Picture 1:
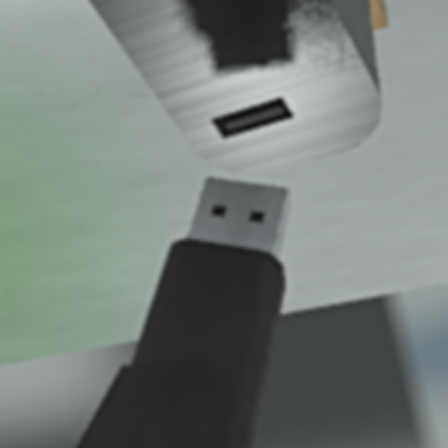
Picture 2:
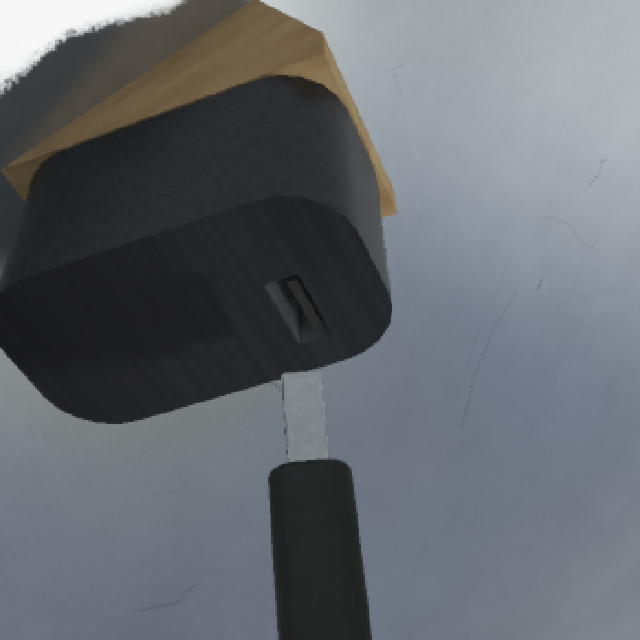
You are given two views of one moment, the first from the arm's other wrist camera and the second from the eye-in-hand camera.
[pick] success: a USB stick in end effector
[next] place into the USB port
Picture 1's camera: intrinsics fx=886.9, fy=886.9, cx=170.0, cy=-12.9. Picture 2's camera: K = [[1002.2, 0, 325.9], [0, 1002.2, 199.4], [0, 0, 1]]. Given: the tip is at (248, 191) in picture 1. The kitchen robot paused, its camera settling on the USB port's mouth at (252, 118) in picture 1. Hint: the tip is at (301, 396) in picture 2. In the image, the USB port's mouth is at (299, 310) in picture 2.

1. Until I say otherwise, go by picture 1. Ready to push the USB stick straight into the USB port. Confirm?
No. Swing the USB stick's tail end 10° right and 5° closer to the camera, pivoting on its tip. Roll it 21° counterclockwise, as seen from its tail end. Then guide it straight in.
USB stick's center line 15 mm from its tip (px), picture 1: (223, 283)
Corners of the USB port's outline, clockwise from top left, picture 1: (209, 118), (282, 95), (295, 117), (223, 139)
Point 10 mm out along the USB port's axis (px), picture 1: (249, 166)
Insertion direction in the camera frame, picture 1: [0.11, -0.58, 0.81]
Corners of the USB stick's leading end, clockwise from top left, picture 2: (281, 372), (319, 369), (319, 418), (283, 421)
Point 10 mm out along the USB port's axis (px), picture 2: (300, 367)
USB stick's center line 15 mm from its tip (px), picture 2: (311, 514)
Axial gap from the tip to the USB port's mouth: 14.7 mm
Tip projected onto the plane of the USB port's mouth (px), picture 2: (299, 310)
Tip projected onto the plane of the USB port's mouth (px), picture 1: (252, 118)
